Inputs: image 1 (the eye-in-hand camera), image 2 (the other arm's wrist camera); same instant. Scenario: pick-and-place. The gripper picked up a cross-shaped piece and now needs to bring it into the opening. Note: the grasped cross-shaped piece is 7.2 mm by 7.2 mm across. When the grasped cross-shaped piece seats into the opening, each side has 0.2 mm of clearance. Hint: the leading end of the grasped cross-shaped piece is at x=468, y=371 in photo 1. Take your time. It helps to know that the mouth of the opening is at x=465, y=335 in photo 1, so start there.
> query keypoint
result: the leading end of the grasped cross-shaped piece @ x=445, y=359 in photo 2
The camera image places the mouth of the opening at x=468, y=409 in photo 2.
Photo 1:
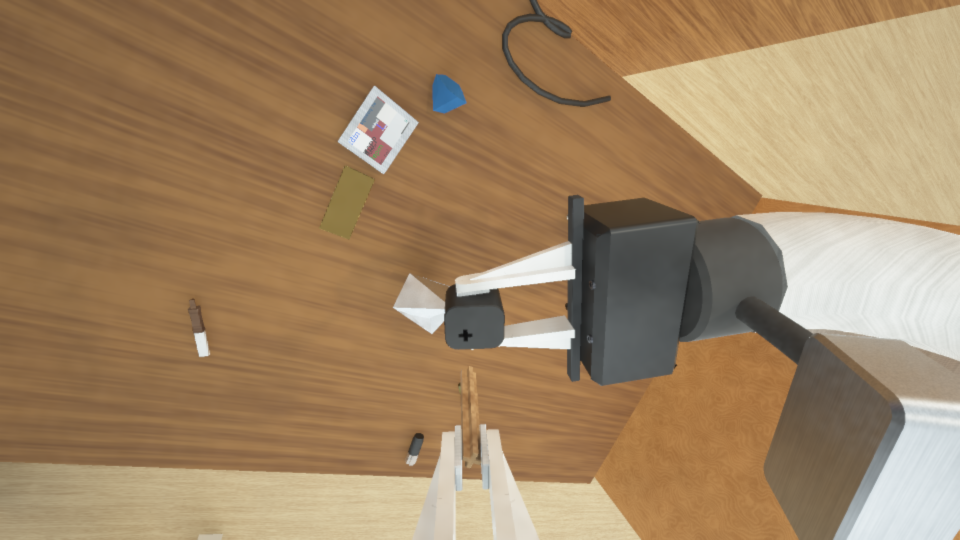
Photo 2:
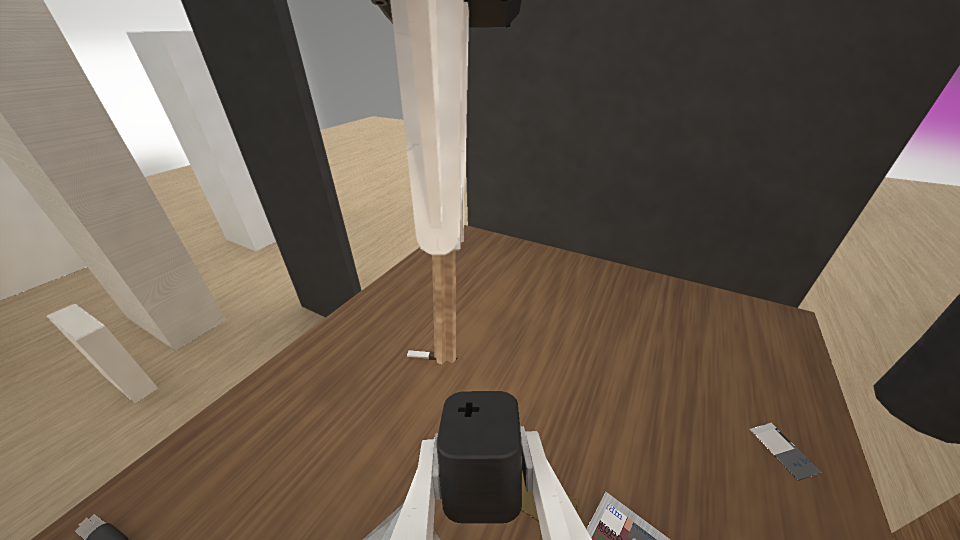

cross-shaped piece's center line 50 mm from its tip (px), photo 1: x=471, y=458
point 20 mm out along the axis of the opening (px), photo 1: x=466, y=359
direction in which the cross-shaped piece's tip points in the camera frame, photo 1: [-0.06, -0.34, 0.94]
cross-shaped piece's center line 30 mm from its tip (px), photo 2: x=444, y=275
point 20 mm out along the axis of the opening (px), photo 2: x=465, y=360
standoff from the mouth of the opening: 21.2 mm
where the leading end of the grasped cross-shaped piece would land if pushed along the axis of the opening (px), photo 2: x=449, y=411
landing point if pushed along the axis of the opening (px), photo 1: x=467, y=346
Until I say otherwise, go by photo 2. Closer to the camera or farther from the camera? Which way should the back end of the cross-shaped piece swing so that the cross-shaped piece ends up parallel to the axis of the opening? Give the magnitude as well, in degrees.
farther, 1°
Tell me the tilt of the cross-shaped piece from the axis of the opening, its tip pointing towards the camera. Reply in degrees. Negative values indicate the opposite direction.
-1
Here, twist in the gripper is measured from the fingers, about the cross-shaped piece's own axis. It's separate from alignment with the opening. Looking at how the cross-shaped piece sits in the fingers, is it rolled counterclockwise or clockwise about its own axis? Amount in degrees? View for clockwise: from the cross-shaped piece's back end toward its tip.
clockwise, 24°
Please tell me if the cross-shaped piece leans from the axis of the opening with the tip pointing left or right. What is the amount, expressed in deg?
left, 3°
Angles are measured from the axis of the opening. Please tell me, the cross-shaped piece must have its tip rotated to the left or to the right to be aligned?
To the right.
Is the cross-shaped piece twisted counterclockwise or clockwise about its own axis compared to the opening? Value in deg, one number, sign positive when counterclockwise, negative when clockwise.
-24
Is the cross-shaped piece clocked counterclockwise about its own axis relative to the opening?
no
